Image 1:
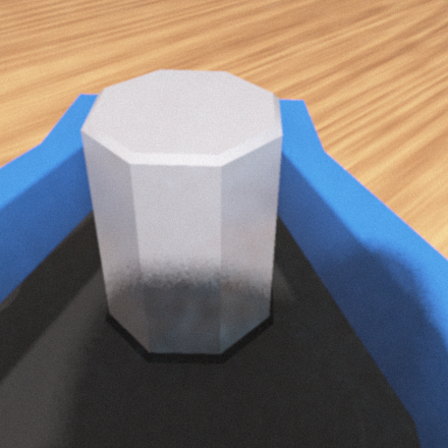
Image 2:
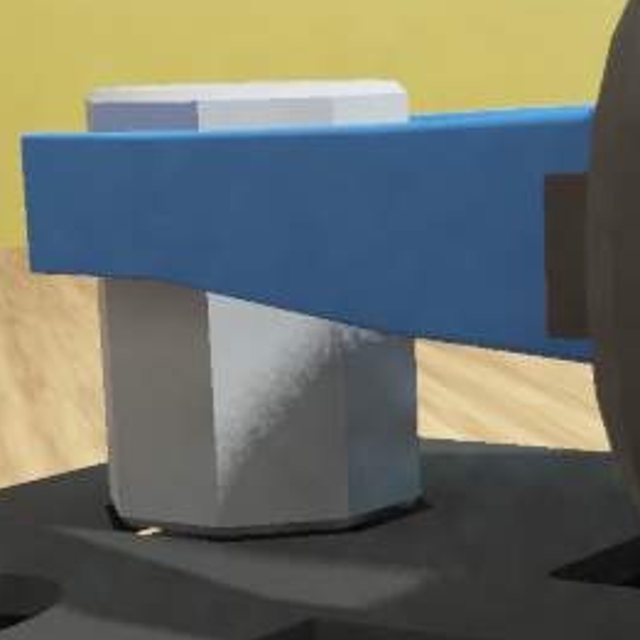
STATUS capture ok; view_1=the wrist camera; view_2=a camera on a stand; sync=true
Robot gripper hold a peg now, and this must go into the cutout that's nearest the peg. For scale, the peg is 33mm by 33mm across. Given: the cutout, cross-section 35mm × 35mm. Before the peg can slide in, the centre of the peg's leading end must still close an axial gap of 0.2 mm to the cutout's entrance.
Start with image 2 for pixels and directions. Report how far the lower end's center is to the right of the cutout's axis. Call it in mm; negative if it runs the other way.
-0.3
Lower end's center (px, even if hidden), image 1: [192, 294]
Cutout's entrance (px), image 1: [192, 296]
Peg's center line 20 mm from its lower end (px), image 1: [189, 223]
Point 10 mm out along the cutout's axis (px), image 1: [191, 262]
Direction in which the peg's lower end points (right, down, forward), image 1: [-0.03, 0.83, 0.56]
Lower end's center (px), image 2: [264, 505]
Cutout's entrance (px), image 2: [267, 506]
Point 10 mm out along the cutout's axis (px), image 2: [262, 418]
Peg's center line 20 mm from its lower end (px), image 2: [255, 326]
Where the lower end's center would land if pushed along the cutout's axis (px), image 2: [264, 506]
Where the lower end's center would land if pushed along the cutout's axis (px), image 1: [192, 294]
